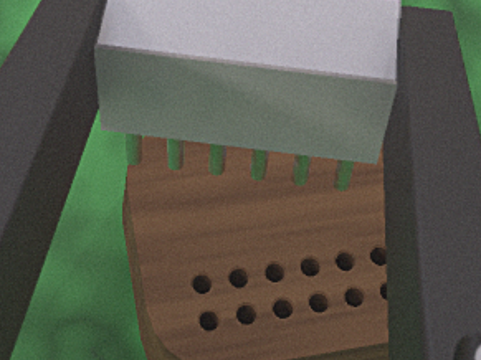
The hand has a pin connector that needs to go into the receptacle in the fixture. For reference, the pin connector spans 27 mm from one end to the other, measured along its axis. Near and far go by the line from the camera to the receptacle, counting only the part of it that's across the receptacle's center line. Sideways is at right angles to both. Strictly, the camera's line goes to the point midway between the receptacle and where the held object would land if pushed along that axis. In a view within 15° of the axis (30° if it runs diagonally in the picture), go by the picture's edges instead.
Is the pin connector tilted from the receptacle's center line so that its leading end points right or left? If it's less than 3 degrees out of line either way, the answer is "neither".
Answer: Right
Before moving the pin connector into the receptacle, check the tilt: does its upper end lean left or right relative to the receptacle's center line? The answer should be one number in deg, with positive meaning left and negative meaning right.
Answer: 6
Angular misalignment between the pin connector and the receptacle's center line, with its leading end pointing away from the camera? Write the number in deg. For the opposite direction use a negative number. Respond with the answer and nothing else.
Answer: -3
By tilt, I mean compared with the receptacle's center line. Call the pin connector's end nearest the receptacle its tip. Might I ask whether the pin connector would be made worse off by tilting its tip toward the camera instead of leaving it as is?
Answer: Yes
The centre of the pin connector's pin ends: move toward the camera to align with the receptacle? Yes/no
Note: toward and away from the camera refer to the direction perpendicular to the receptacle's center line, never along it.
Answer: Yes
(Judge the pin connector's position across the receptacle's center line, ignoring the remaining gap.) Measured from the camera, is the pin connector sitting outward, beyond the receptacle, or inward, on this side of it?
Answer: Outward
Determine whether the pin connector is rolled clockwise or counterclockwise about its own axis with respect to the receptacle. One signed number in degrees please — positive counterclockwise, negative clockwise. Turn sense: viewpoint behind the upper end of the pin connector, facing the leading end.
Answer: -19
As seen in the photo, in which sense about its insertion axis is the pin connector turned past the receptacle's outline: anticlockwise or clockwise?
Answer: clockwise
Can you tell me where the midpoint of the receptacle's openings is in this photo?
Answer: [296, 287]
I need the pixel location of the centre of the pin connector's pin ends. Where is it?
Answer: [239, 153]
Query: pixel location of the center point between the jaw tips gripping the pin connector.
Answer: [249, 46]
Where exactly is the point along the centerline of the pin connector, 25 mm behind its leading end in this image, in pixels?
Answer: [250, 33]
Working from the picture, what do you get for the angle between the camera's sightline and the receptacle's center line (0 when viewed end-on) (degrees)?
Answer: 22 degrees
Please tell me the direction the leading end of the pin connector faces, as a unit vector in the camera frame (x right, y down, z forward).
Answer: [-0.05, 0.63, 0.77]
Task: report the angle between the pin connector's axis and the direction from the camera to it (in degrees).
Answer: 31 degrees
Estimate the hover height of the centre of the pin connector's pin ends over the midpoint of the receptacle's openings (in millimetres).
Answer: 22.9 mm
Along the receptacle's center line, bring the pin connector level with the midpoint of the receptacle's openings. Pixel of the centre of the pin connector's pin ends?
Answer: [218, 224]
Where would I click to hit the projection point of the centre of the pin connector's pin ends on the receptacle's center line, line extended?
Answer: [329, 222]
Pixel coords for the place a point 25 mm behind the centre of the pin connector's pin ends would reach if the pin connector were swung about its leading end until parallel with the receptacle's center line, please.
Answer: [271, 50]
